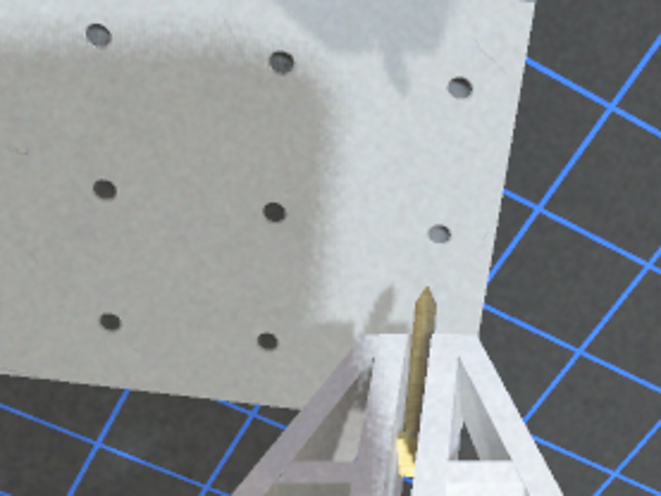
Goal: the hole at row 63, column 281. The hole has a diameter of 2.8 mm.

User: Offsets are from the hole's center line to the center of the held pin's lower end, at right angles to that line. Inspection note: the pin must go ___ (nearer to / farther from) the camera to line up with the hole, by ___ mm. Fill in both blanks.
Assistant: Nearer to, 12.0 mm
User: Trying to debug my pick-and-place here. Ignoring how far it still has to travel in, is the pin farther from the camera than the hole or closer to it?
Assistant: Farther
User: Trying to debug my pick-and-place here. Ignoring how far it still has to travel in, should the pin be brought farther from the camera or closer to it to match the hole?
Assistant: Closer
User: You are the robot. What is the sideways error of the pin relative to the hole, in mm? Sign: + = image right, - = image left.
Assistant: +20.9 mm
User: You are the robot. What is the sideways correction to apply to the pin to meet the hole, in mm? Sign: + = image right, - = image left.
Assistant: -20.9 mm
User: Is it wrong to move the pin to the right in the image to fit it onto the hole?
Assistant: Yes
